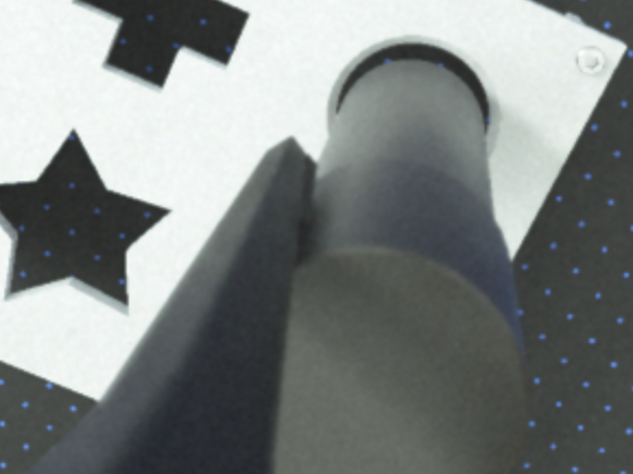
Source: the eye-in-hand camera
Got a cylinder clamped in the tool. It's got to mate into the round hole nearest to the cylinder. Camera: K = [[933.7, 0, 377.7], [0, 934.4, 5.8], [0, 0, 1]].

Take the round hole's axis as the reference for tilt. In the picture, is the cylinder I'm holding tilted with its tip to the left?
No
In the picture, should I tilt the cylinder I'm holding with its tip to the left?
Yes
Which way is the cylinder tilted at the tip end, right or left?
Right
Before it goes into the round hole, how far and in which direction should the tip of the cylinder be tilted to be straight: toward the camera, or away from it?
4° toward the camera
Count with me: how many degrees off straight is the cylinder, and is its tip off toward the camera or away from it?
4 degrees, away from the camera.
